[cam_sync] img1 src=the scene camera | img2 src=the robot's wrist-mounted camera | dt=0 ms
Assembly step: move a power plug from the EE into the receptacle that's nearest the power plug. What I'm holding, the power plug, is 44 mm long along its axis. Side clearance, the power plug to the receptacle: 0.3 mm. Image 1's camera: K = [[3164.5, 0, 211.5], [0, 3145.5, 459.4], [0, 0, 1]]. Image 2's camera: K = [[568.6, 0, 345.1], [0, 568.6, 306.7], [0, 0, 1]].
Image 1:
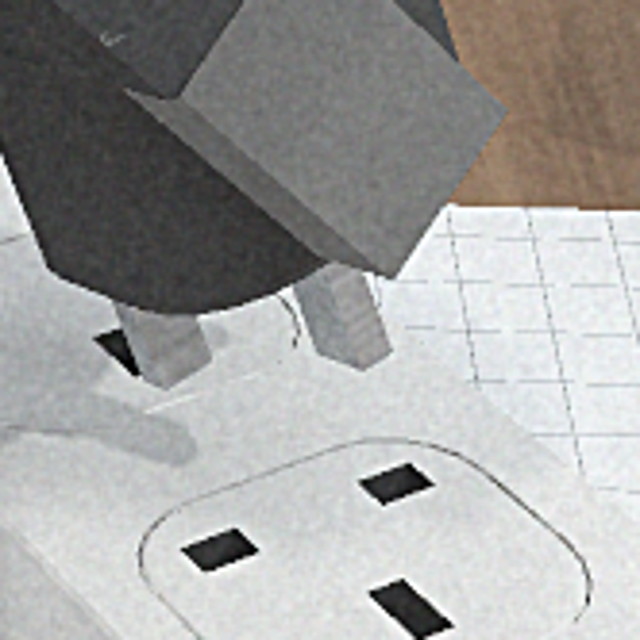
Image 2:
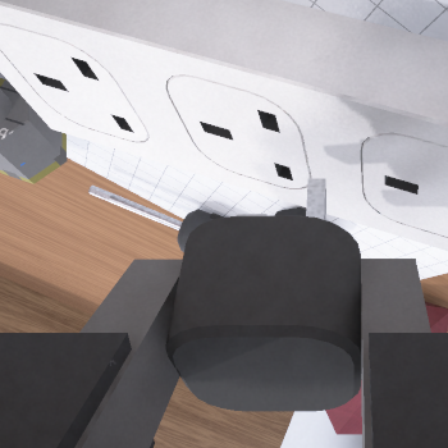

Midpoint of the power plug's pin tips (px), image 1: (314, 341)
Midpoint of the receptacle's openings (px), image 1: (365, 567)
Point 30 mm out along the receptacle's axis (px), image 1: (393, 321)
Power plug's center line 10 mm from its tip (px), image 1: (283, 256)
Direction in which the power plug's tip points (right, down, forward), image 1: [0.33, 0.84, 0.44]
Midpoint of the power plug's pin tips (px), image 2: (282, 217)
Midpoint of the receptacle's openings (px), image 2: (243, 138)
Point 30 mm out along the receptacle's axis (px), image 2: (193, 239)
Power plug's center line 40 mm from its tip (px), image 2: (270, 360)
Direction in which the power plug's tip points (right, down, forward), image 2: [0.01, -0.85, 0.52]
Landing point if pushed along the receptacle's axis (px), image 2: (305, 165)
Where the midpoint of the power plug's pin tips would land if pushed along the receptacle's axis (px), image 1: (302, 465)
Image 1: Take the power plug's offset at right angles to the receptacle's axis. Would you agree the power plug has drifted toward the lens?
No
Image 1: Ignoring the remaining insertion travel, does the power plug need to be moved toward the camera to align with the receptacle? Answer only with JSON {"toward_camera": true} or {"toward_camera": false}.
{"toward_camera": true}
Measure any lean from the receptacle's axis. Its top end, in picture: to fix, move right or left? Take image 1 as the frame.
right
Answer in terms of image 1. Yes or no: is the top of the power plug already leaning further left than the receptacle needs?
yes
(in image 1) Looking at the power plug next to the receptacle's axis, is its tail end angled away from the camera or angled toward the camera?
Away
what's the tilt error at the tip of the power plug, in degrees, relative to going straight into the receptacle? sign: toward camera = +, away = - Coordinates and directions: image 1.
+7°
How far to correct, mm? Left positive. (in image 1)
-7 mm
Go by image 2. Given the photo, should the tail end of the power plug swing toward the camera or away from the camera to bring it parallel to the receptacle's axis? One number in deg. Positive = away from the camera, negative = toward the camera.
+21
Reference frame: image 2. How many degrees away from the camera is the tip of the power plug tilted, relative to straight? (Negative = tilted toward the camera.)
21°
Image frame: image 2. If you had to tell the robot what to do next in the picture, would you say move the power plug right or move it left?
I'd say move it left.
